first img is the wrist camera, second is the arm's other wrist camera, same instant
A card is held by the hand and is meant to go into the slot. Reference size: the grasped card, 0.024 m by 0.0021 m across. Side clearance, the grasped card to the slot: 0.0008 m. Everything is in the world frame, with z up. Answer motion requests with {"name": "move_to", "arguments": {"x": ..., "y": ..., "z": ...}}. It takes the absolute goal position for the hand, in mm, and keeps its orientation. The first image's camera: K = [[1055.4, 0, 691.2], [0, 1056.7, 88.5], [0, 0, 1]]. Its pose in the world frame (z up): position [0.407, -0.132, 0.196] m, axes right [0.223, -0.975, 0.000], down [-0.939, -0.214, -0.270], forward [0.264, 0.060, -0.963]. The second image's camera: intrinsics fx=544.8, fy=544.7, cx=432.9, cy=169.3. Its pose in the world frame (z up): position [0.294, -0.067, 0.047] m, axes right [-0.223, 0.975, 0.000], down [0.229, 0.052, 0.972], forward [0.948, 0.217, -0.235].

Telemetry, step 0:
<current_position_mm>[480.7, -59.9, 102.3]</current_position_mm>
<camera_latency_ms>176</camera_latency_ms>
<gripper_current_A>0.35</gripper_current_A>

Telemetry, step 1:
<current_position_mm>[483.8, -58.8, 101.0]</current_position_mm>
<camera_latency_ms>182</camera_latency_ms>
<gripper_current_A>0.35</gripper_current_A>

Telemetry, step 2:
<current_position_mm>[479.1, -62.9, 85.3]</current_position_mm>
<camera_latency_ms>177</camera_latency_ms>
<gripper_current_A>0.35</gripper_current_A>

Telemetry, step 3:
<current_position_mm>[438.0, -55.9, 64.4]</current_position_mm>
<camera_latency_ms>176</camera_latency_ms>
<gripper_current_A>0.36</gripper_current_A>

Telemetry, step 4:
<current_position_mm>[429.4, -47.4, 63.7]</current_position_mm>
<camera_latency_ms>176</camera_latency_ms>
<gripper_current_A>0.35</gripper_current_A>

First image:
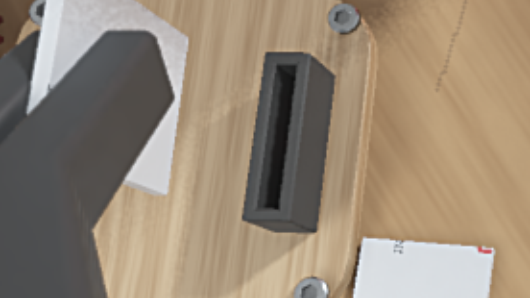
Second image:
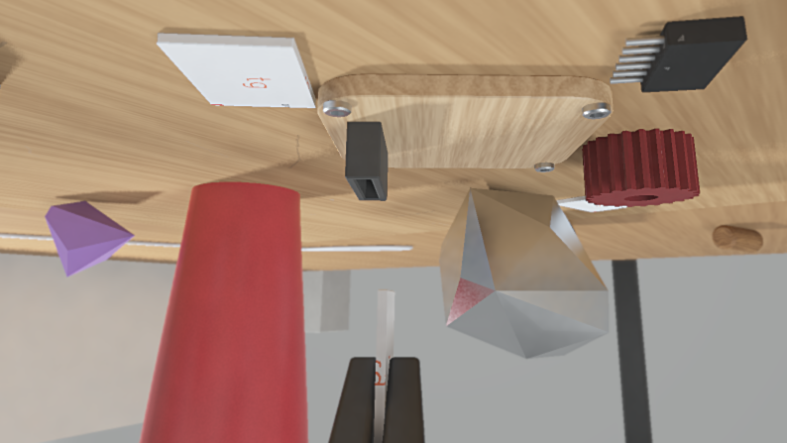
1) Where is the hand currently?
[429.4, -47.4, 63.7]
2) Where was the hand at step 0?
[480.7, -59.9, 102.3]
